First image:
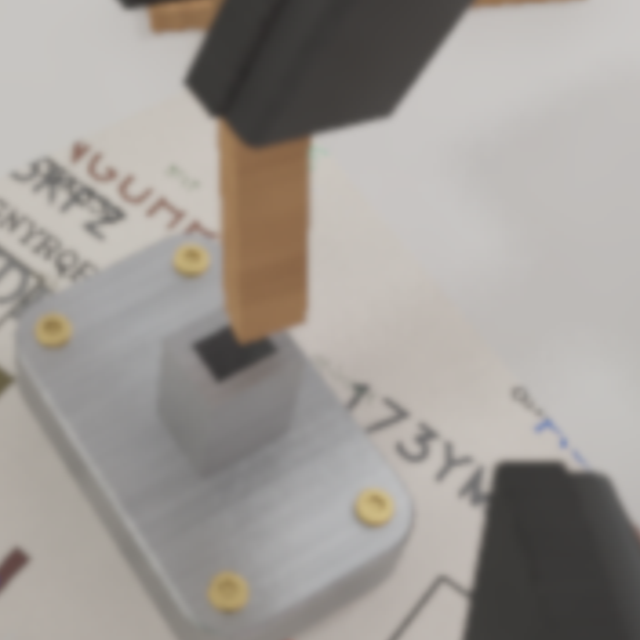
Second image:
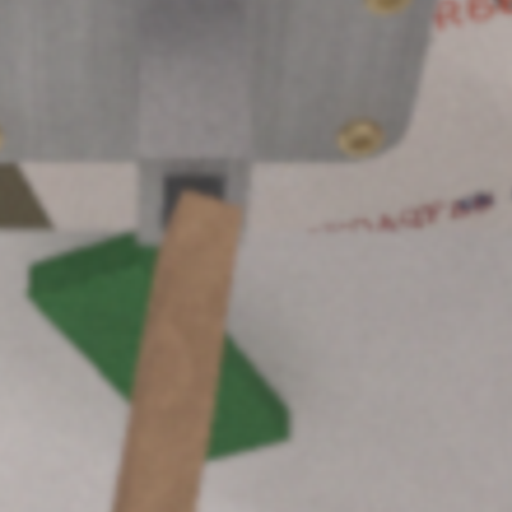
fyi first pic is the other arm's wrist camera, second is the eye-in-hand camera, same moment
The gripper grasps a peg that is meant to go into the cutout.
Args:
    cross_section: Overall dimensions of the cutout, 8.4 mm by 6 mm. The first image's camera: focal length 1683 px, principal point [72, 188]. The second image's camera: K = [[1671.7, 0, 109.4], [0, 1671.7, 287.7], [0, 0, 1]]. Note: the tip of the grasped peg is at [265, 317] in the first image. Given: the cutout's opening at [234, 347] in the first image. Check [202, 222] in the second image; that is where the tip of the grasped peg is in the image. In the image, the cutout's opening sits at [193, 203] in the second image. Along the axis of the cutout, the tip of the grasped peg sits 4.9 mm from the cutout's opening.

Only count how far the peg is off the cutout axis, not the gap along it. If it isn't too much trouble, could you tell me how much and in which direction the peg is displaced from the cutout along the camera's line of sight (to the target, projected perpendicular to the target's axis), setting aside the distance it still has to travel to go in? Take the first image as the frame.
1.9 mm away from the camera
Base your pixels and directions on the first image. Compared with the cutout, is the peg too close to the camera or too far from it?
Too far
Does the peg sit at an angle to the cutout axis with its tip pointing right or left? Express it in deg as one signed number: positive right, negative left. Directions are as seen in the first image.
+7
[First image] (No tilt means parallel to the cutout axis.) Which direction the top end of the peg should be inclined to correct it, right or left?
It should be inclined to the right.
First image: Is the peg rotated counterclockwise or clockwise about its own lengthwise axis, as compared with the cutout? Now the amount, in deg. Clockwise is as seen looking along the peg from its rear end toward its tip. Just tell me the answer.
14° clockwise
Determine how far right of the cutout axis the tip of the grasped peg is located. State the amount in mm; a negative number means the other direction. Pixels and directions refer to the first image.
+2.8
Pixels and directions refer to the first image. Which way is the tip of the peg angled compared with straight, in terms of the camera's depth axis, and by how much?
Toward the camera, 7°
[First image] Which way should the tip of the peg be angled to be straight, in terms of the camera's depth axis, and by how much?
Away from the camera, 7°
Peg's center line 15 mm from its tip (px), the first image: [264, 230]
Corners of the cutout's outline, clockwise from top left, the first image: [189, 344], [250, 312], [279, 351], [217, 384]
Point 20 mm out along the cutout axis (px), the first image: [249, 256]
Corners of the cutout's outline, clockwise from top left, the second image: [163, 174], [227, 175], [222, 231], [160, 231]
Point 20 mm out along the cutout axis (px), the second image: [200, 381]
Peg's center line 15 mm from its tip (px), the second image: [178, 357]
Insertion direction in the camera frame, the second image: [0.00, -0.81, 0.59]
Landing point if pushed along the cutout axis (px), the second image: [200, 180]
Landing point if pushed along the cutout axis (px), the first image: [261, 338]
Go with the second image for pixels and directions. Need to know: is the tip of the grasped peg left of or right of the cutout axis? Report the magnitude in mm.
0.7 mm right
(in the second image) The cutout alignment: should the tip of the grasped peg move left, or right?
Left
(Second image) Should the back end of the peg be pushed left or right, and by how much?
Right, 9°
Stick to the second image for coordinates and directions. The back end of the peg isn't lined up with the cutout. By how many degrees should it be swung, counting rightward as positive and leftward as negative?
+9°
